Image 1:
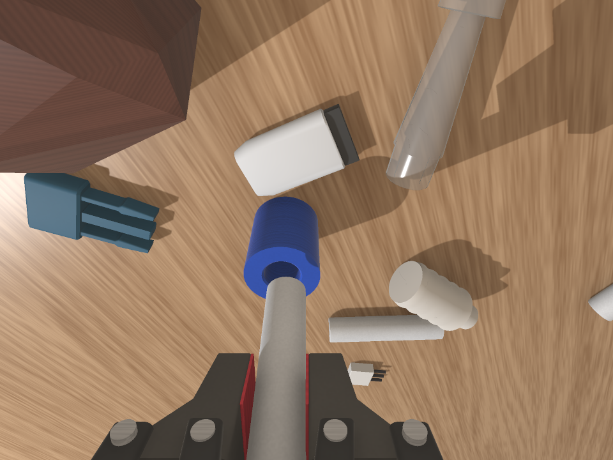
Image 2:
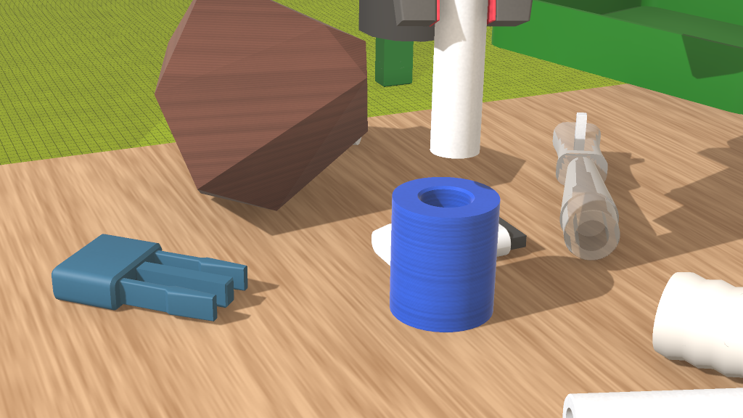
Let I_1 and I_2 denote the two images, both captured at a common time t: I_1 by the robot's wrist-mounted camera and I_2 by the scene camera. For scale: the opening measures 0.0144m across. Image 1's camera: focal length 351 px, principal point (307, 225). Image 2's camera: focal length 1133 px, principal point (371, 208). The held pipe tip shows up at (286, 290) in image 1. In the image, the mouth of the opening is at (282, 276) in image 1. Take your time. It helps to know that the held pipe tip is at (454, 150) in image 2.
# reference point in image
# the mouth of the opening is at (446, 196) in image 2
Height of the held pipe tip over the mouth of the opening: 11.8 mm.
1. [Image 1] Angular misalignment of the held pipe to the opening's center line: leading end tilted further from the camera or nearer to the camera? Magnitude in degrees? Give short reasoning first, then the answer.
Leading end at (286, 290)
50 mm back along its center line: (277, 445)
If it were straight, that would be at (276, 447)
The difference has a component of 2.2 px nearer to the camera
At about 1.79 px/mm, that's 2.2 / 1.79 = 1.2 mm
Its rear end leans asin(1.2 / 50) = 1° that way, so its leading end points further from the camera
So: further, 1 deg
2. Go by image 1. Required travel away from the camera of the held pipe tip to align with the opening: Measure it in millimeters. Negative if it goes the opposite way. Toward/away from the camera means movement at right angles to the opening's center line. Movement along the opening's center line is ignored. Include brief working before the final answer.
Image 1: leading end at (286, 290), opening at (282, 276)
Image 2: leading end at (454, 150), opening at (446, 196)
Let g be the gap along the axis, d the offset away from image 1's camera, and s the offset to the right in image 1
s ≈ 2.0 mm
In image 1 it looks 5.0 mm out along the axis: 0.71 g + 0.71 d - 0.01 s = 5.0
In image 2 it looks 12.7 mm out along the axis: 0.93 g - 0.38 d + 0.01 s = 12.7
Solving: g = 11.7 mm, d = -4.7 mm
So: 4.7
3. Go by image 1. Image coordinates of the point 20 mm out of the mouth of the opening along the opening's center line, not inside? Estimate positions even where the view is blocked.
(278, 318)
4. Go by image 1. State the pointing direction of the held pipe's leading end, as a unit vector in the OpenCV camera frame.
[-0.01, -0.58, 0.82]
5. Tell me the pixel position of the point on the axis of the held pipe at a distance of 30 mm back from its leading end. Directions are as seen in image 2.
(459, 43)
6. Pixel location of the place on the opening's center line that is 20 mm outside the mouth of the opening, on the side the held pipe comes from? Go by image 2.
(449, 127)
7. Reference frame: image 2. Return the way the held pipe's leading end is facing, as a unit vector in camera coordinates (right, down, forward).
[-0.02, 0.93, 0.37]
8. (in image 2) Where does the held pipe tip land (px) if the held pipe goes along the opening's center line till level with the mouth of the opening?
(452, 190)
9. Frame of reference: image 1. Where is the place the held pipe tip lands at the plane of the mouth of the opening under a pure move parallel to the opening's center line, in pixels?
(287, 267)
